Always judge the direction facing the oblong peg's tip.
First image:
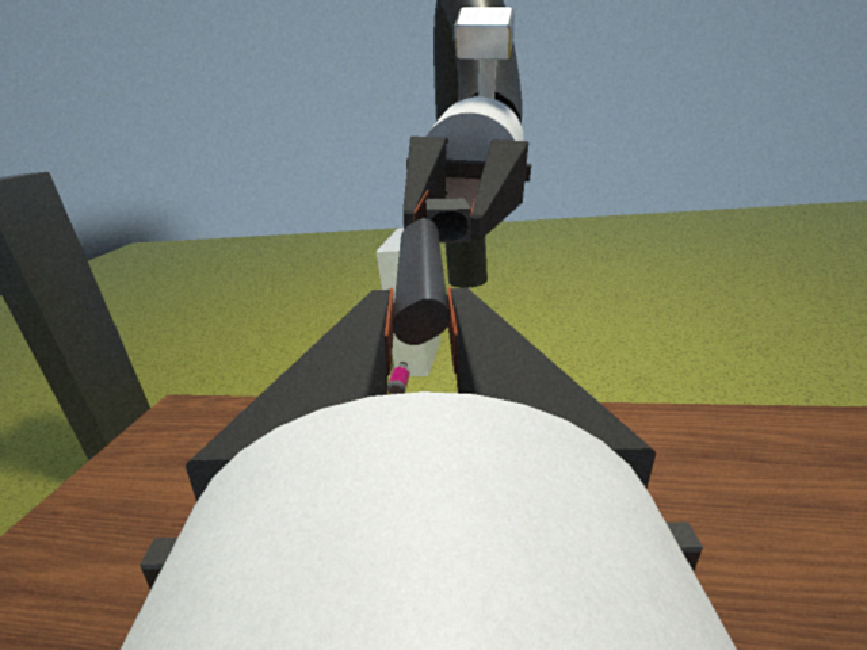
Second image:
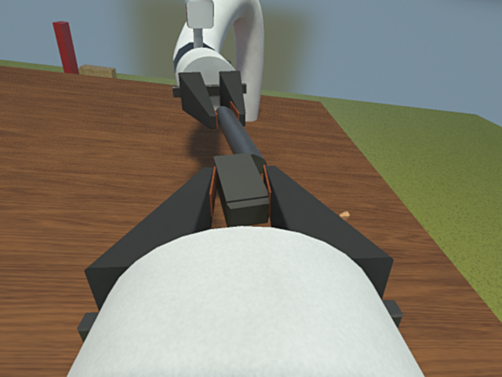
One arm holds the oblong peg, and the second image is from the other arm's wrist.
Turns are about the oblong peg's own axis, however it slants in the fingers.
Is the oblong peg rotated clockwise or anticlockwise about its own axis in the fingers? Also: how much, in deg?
Clockwise, 31°
